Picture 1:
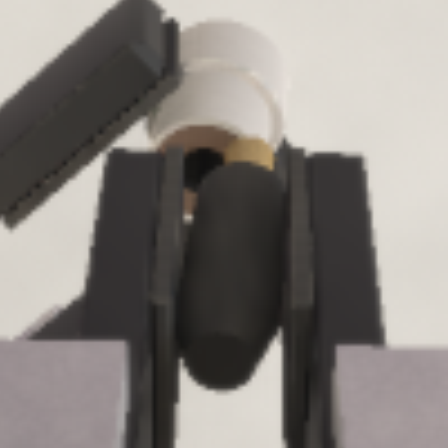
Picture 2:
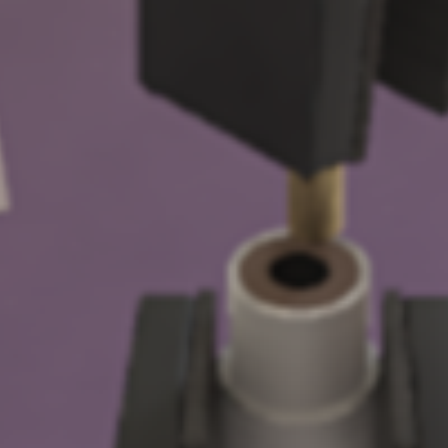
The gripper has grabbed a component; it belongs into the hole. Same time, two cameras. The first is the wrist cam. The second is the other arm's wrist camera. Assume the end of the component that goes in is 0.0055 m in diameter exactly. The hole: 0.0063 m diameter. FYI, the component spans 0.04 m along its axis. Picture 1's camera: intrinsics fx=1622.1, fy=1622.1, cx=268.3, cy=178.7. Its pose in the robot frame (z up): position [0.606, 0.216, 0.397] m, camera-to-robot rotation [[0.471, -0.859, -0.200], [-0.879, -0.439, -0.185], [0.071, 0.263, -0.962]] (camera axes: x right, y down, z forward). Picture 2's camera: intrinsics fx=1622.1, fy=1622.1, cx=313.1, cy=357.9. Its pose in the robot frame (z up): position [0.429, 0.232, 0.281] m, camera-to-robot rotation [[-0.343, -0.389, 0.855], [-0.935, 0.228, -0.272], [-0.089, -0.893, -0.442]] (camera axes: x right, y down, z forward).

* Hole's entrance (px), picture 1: (204, 171)
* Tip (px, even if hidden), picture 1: (250, 154)
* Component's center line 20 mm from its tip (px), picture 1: (236, 247)
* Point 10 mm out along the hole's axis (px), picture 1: (195, 216)
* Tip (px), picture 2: (314, 232)
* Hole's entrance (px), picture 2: (299, 271)
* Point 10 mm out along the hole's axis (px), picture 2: (299, 185)
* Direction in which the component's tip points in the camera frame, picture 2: [-0.01, 0.75, 0.66]
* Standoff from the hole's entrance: 0.4 mm
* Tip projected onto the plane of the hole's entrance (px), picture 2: (314, 235)
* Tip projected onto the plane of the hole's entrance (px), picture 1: (250, 152)

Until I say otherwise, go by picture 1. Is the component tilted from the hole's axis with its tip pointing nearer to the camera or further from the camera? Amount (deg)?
0 deg

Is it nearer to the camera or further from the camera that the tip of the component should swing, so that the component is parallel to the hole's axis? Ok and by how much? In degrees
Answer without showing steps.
0 deg

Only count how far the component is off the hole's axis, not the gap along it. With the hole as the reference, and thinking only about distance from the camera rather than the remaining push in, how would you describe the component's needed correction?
Further from the camera
